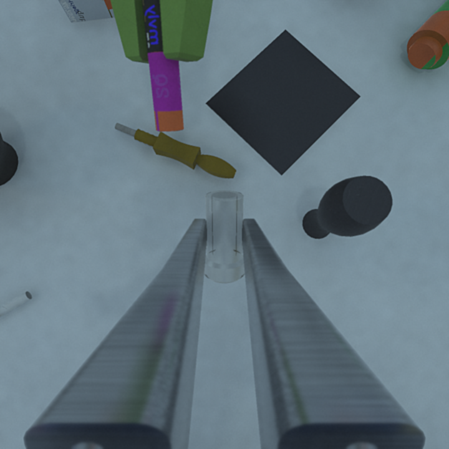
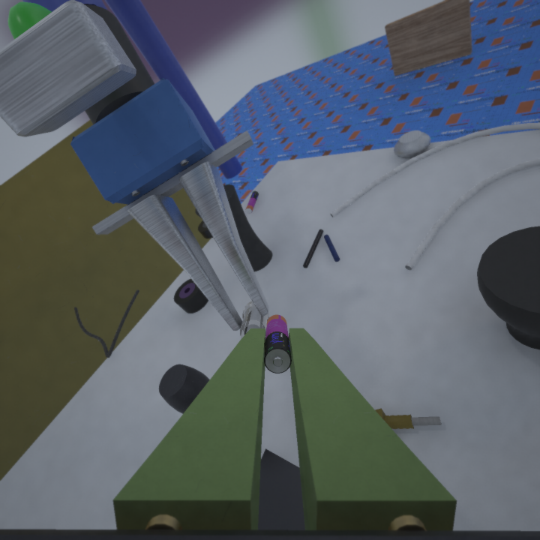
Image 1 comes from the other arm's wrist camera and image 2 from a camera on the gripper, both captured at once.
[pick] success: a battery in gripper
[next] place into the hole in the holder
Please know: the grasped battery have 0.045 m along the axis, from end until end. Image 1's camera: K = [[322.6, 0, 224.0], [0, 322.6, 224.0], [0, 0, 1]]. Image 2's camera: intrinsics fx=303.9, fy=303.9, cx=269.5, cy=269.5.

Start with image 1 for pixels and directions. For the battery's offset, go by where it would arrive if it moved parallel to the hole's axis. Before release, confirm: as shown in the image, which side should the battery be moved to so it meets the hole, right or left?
Right
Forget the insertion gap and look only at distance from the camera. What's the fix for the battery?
Move it away from the camera.
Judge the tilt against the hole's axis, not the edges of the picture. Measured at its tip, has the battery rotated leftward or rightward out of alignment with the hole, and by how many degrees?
Rightward, 2°
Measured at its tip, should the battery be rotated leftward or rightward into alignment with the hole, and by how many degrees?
Leftward, 2°
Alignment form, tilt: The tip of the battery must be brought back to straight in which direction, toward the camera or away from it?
The tip must be brought back 2° toward the camera.
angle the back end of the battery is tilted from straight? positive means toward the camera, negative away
+2°
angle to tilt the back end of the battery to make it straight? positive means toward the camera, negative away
-2°
